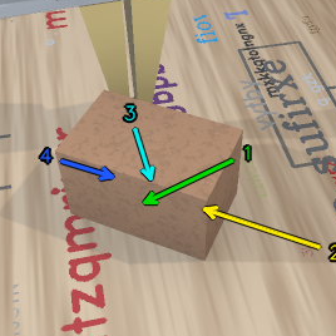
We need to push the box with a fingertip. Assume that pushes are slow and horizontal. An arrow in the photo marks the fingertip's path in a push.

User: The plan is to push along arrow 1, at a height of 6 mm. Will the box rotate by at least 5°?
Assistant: Yes
